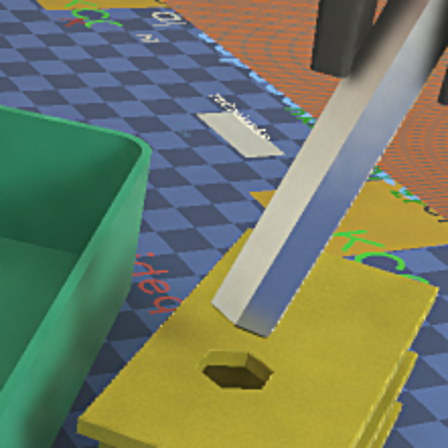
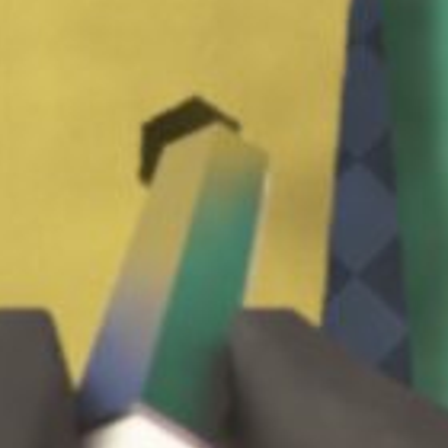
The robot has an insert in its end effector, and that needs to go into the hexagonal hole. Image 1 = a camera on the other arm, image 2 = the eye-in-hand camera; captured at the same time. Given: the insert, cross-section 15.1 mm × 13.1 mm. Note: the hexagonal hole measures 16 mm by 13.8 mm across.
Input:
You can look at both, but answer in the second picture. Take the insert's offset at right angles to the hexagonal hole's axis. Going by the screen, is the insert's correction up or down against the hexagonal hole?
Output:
The correction is up on the screen.
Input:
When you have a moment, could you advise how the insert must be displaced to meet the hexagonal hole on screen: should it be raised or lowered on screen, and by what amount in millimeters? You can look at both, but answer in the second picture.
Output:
Raised, 1.1 mm
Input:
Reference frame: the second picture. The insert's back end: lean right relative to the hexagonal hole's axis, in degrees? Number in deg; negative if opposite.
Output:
-15
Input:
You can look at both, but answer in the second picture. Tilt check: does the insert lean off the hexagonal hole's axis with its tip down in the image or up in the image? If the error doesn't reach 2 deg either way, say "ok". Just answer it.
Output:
Up
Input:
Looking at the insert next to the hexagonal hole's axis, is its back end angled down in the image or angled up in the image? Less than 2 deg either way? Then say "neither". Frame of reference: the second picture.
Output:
Down
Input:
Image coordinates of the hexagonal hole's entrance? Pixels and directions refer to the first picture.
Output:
[235, 369]
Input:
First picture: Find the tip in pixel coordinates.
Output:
[241, 318]
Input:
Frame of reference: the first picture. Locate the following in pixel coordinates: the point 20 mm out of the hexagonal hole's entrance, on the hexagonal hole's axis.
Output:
[254, 282]
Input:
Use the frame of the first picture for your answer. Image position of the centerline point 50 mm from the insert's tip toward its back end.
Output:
[378, 90]
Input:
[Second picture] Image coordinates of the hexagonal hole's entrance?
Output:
[192, 155]
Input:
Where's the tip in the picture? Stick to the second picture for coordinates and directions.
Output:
[216, 175]
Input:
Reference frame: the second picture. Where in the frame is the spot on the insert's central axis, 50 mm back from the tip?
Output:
[165, 367]
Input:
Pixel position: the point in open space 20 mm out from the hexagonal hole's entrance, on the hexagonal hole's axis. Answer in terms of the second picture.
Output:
[221, 178]
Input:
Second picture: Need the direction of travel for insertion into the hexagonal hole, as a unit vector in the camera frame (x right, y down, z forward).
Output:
[0.00, -0.18, 0.98]
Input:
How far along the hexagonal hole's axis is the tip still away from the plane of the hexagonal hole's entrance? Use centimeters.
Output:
1.10 cm
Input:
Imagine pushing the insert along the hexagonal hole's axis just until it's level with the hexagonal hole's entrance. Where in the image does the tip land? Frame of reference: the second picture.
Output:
[200, 163]
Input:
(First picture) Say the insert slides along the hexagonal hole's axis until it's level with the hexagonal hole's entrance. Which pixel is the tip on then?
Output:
[231, 364]
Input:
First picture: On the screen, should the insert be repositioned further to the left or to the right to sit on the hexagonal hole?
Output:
It should be repositioned further to the right.
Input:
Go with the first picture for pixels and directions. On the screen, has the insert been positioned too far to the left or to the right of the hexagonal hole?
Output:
It has been positioned too far to the left.
